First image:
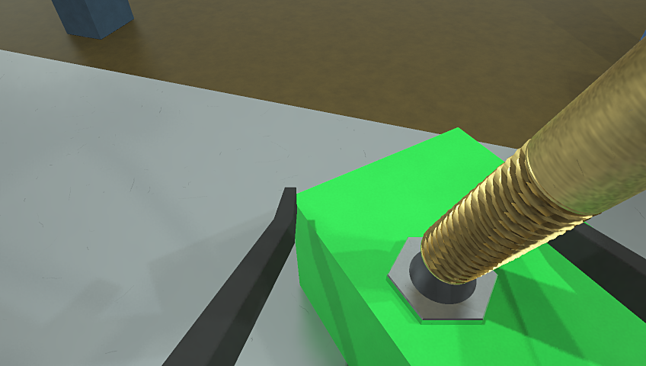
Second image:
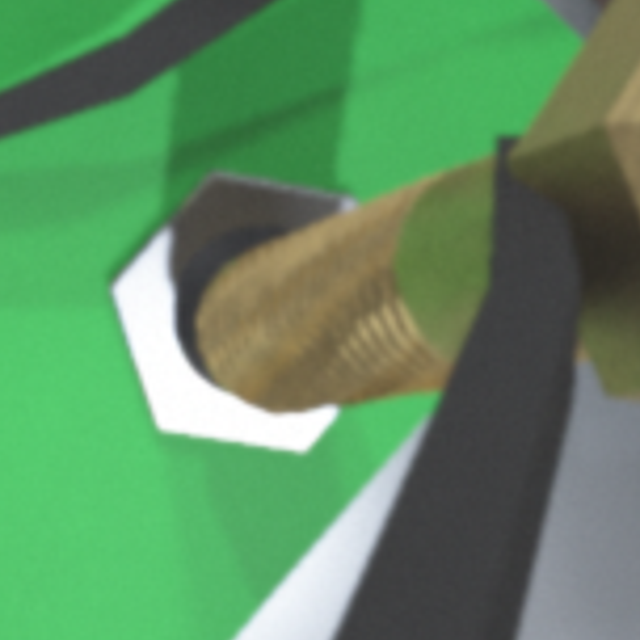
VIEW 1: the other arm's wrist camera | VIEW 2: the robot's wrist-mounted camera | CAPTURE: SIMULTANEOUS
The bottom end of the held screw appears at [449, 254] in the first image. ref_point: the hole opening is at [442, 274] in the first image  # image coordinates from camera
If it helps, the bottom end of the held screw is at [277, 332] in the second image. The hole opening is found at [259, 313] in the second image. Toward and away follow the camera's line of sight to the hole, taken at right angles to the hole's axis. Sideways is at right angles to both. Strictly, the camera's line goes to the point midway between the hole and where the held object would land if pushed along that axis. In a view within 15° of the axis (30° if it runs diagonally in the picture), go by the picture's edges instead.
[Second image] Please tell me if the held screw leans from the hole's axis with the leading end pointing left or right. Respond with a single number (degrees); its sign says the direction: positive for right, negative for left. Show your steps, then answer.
Leading end at [277, 332]
50 mm back along its center line: [481, 272]
If it were straight, that would be at [383, 443]
The difference has a component of 107.8 px right
At about 10.7 px/mm, that's 107.8 / 10.7 = 10.1 mm
Its rear end leans asin(10.1 / 50) = 12° that way, so its leading end points left
Final answer: -12
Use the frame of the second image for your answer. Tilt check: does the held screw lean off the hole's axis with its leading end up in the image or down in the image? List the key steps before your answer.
Leading end at [277, 332]
50 mm back along its center line: [481, 272]
If it were straight, that would be at [383, 443]
The difference has a component of 158.4 px up in the image
At about 10.89 px/mm, that's 158.4 / 10.89 = 14.5 mm
Its rear end leans asin(14.5 / 50) = 17° that way, so its leading end points down in the image
Final answer: down
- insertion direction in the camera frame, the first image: [0.02, 0.71, 0.70]
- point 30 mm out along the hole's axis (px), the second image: [310, 367]
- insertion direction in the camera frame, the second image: [-0.23, -0.09, 0.97]
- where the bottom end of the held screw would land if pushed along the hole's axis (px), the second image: [259, 313]
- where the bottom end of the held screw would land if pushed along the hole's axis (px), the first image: [442, 274]
